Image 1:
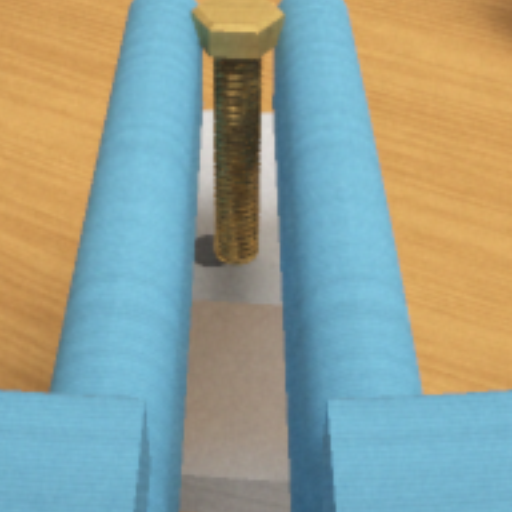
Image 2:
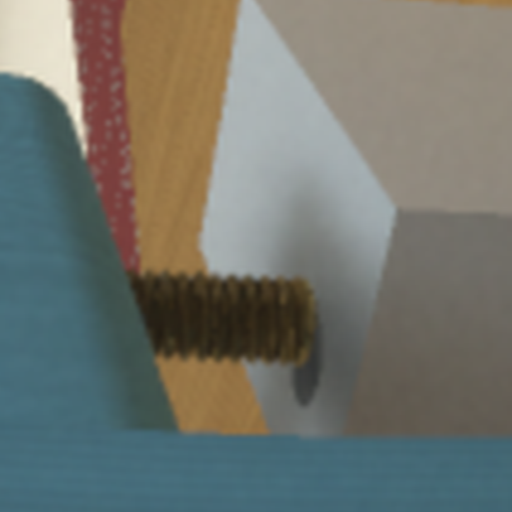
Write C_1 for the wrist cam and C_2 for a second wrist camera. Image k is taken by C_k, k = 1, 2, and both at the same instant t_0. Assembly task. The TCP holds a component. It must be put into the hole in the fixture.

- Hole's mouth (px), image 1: [212, 250]
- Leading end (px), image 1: [236, 251]
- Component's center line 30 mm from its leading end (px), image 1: [237, 58]
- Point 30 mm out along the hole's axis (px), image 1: [210, 60]
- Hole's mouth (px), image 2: [306, 356]
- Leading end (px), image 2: [303, 322]
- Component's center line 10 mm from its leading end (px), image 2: [152, 314]
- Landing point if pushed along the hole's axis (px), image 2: [320, 322]
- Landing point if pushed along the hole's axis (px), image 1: [236, 258]

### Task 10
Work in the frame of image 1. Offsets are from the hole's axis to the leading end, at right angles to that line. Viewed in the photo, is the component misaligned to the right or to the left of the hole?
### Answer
Right

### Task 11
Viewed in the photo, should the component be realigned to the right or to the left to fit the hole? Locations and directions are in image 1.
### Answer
Left

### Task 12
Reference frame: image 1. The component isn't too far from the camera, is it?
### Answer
No, it isn't.
